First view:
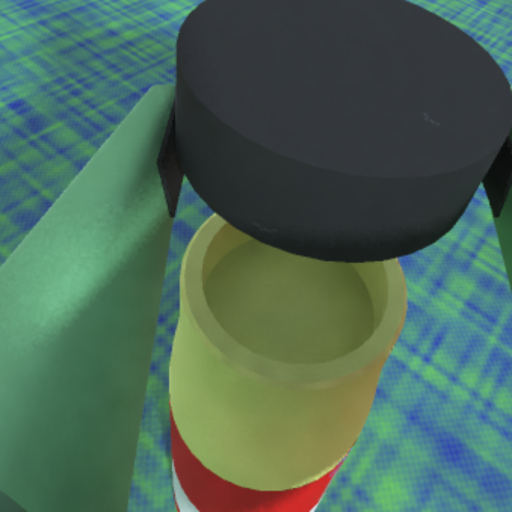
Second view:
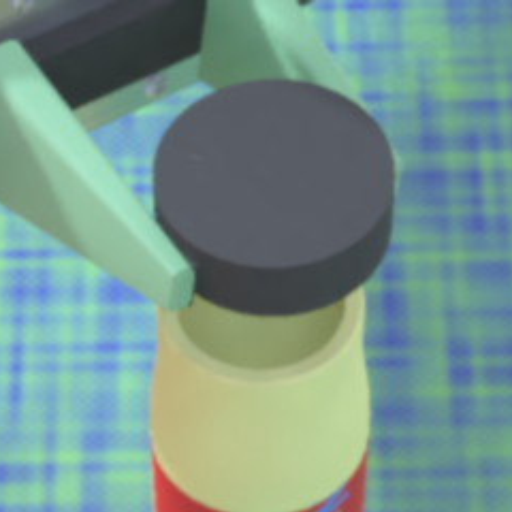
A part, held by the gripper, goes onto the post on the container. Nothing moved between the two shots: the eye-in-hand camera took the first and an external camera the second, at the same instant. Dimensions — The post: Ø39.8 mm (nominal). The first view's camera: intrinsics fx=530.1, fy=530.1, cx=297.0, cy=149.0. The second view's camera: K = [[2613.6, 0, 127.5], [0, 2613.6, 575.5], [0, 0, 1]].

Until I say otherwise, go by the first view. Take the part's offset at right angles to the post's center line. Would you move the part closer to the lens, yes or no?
Yes
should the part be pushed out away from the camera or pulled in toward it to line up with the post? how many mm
pulled in toward the camera, 4.2 mm
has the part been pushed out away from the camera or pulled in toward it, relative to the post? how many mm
pushed out away from the camera, 4.2 mm
